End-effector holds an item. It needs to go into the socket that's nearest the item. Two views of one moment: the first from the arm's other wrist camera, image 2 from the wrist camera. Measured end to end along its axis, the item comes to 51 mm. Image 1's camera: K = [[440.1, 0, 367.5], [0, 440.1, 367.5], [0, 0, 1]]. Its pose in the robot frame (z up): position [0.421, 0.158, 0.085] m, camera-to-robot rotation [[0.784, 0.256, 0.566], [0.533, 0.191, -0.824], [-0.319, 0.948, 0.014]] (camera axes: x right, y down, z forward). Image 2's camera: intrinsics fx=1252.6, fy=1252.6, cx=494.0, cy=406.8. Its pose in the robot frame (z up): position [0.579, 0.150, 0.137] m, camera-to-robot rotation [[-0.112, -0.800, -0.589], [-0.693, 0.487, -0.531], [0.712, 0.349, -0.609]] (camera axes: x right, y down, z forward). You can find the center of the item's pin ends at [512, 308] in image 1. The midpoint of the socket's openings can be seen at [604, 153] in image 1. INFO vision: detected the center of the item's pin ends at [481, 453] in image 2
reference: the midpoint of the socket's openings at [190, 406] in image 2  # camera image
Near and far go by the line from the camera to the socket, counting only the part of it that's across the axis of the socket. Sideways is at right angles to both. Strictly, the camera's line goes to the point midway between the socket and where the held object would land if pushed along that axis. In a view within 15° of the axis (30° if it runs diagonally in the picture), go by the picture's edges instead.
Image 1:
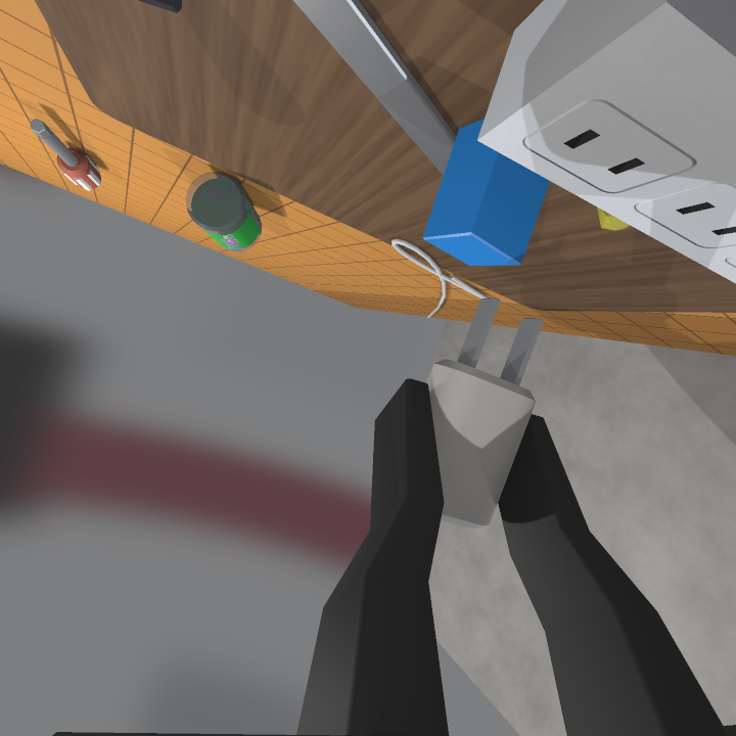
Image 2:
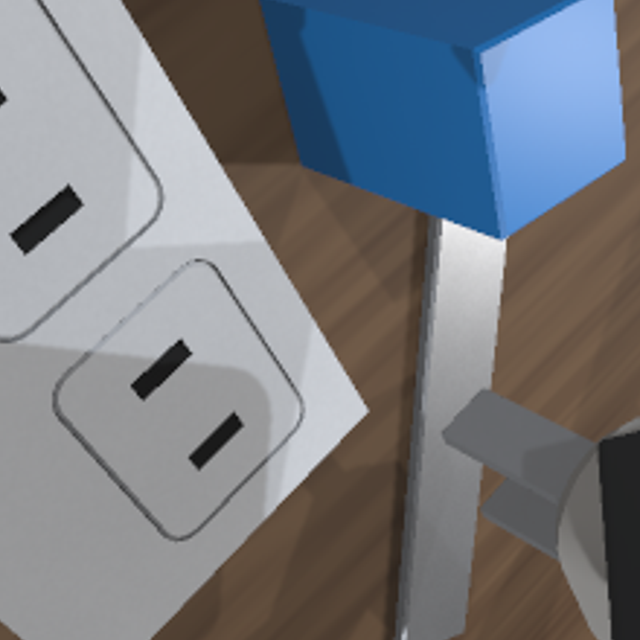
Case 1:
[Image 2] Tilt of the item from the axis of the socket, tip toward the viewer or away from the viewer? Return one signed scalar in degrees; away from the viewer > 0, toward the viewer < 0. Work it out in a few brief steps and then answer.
If it were straight, the item would be seen about 53° from end-on
It's seen about 55° from end-on
Its tail end leans 55 - 53 = 2° away from the viewer, so its tip points toward the viewer
So: -2

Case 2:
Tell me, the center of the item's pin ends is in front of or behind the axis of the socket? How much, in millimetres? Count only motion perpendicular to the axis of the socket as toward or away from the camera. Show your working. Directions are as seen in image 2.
Image 2: tip at [481, 453], socket at [190, 406]
Image 1: tip at [512, 308], socket at [604, 153]
Let g be the gap along the axis, d the offset away from image 2's camera, and s the offset downward in image 2
s ≈ -10.8 mm
In image 2 it looks 26.0 mm out along the axis: 0.65 g + 0.76 d + 0.04 s = 26.0
In image 1 it looks 34.5 mm out along the axis: 0.87 g - 0.15 d - 0.48 s = 34.5
Solving: g = 34.6 mm, d = 5.2 mm
So: 5.2 mm behind

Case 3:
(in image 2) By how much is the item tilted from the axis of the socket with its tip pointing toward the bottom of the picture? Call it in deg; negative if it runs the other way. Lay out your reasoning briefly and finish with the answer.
Tip at [481, 453]
10 mm back along its center line: [557, 494]
If it were straight, that would be at [556, 492]
The difference has a component of 0.9 px toward the bottom of the picture
At about 10.64 px/mm, that's 0.9 / 10.64 = 0.1 mm
Its tail end leans asin(0.1 / 10) = 1° that way, so its tip points toward the top of the picture
So: -1

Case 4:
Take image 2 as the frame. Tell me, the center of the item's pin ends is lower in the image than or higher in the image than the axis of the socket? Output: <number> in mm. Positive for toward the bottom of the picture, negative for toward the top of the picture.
-10.8

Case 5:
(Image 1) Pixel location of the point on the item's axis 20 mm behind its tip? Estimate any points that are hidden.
[482, 387]

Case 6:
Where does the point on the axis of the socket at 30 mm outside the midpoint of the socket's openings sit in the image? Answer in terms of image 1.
[557, 288]

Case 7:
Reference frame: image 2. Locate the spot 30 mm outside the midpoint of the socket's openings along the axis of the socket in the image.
[364, 514]

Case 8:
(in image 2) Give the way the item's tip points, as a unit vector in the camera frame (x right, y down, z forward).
[-0.72, -0.37, 0.58]

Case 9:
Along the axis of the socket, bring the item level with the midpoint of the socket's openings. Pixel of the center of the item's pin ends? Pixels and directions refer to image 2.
[268, 341]

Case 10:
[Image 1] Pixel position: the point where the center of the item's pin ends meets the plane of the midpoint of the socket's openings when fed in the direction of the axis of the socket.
[560, 168]
